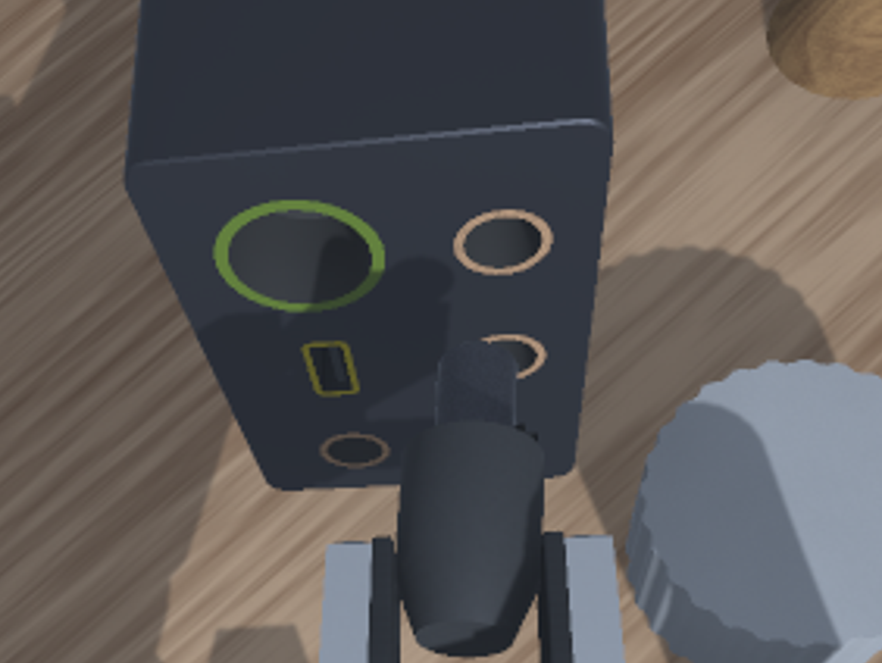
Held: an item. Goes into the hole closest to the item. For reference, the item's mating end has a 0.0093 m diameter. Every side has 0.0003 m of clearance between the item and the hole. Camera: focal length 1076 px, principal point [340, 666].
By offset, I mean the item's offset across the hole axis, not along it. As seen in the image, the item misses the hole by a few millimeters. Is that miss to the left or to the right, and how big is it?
To the left, 3 mm
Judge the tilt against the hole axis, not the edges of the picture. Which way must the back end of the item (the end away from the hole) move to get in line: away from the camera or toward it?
Away from the camera
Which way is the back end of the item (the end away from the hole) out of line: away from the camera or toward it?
Toward it
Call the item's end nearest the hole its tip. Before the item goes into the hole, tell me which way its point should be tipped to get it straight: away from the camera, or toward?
Toward
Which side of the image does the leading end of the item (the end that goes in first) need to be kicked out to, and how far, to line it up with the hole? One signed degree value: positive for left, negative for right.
3°
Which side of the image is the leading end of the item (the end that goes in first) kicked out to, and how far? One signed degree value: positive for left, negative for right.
-3°
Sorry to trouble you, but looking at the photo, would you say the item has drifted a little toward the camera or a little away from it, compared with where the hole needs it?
toward
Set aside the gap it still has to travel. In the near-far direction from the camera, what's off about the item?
It's too near the camera.
